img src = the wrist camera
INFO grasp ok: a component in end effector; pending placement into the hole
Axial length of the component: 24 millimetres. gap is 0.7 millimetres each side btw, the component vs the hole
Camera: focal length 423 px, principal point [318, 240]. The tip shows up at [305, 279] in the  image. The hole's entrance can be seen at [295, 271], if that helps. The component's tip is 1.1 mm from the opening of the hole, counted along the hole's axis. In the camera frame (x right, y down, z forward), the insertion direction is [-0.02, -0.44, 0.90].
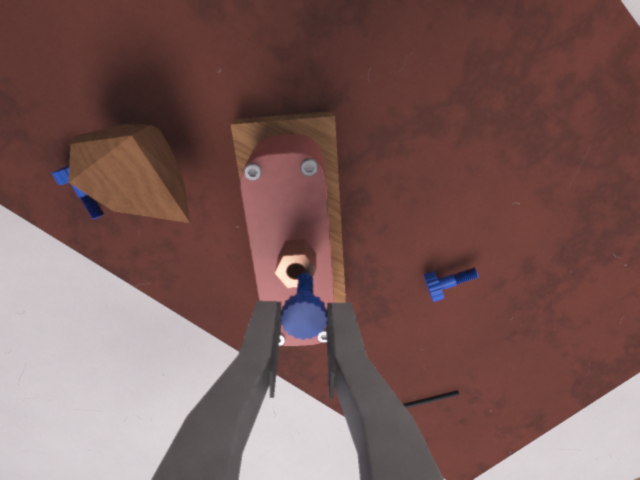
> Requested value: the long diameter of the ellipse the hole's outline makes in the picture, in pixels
20 px
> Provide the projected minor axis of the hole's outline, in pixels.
17 px
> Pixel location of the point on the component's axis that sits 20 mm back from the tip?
[304, 312]
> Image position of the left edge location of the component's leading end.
[297, 279]
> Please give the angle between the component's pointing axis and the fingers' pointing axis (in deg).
0.5°
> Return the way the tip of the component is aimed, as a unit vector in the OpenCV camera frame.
[-0.01, -0.44, 0.90]
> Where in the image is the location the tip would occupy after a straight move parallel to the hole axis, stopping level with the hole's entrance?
[305, 278]
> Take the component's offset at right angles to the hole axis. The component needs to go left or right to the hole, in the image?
Left
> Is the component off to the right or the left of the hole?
It's off to the right.
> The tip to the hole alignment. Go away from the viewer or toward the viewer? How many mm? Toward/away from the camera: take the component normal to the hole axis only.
toward, 2.6 mm
